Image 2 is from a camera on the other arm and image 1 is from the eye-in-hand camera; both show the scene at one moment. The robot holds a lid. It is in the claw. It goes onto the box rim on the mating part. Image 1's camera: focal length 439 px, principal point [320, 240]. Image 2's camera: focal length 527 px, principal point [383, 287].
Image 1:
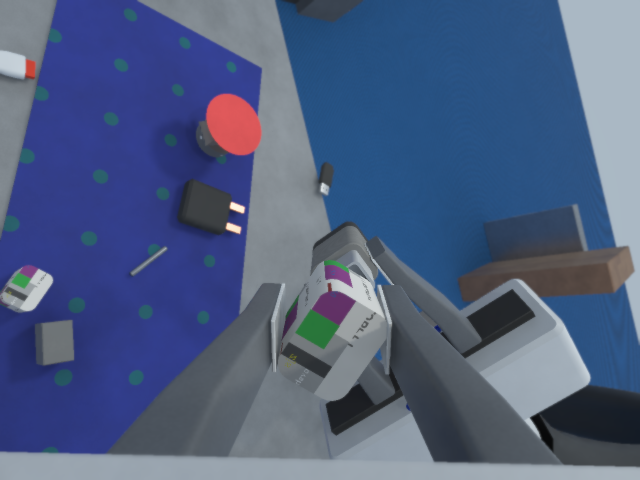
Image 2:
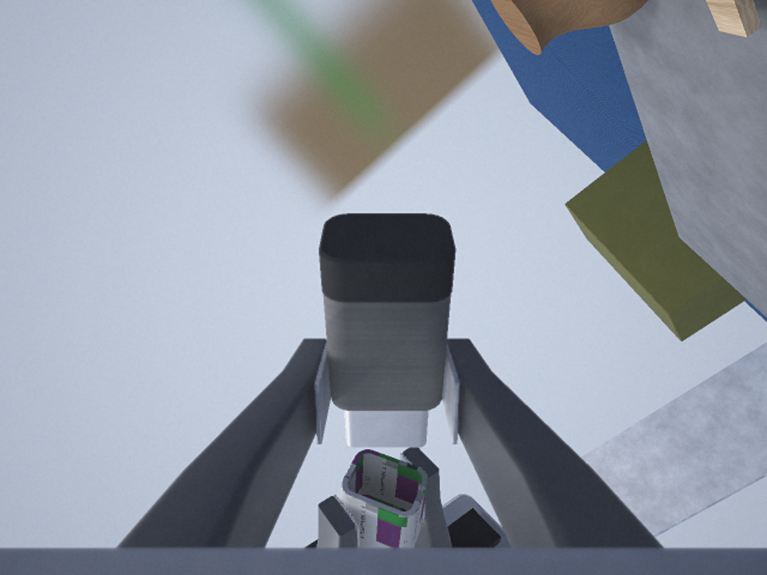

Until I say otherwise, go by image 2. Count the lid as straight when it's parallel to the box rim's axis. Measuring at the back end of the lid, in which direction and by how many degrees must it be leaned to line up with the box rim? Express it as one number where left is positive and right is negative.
-3°
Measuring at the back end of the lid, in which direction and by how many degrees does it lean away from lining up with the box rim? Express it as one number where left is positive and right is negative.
+3°
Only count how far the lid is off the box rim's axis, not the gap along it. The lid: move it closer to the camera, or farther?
Closer
